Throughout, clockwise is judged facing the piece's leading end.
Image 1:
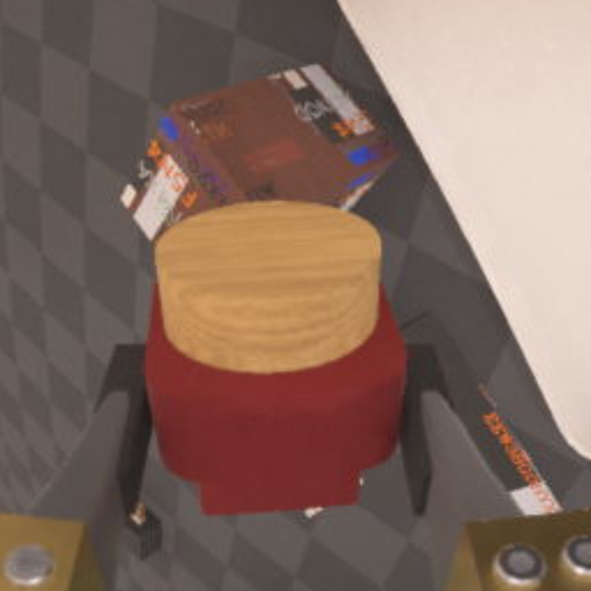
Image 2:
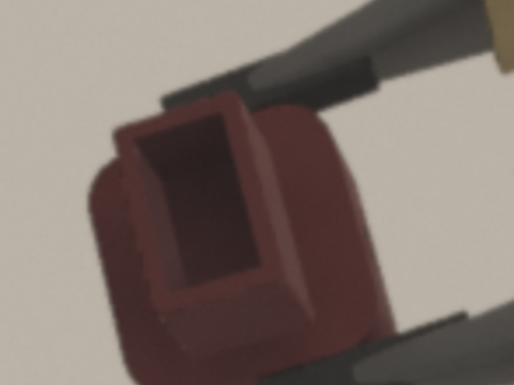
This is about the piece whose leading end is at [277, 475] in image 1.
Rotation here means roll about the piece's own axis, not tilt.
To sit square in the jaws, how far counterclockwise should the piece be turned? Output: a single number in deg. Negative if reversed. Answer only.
4
